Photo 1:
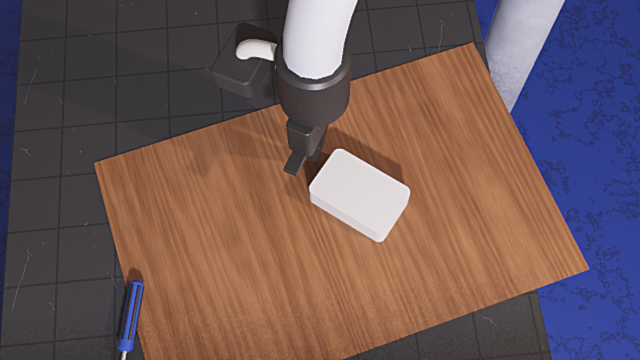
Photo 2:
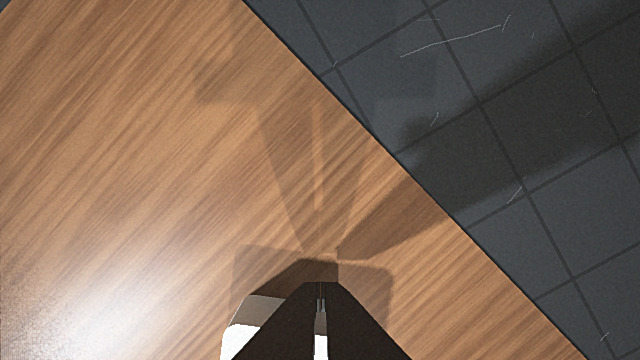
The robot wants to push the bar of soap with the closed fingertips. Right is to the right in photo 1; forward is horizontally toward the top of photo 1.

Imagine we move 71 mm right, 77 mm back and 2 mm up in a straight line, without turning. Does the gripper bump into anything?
Yes
